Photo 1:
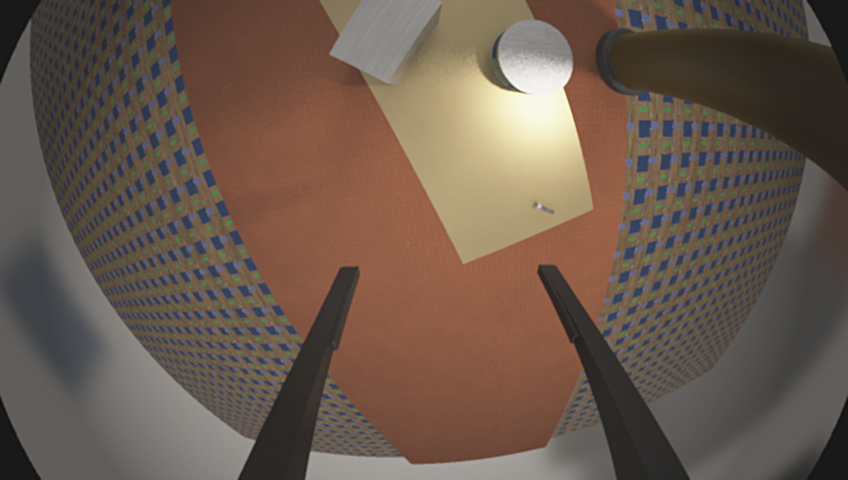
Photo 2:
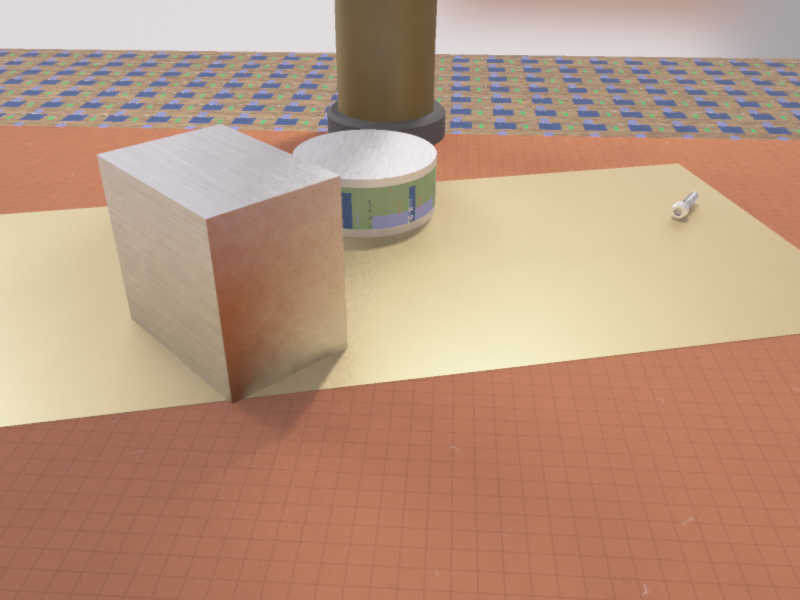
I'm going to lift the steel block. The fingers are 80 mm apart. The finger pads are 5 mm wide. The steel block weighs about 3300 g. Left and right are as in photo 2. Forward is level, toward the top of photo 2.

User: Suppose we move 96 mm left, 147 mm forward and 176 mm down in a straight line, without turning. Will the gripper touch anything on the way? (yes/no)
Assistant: no
